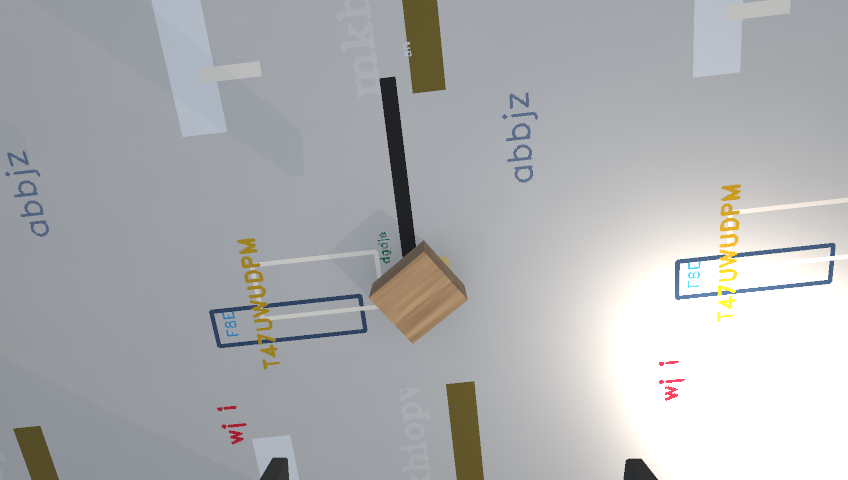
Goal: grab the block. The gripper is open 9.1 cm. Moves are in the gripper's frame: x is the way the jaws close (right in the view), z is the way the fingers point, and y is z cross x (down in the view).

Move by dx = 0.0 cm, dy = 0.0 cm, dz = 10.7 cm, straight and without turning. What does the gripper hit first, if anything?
The table
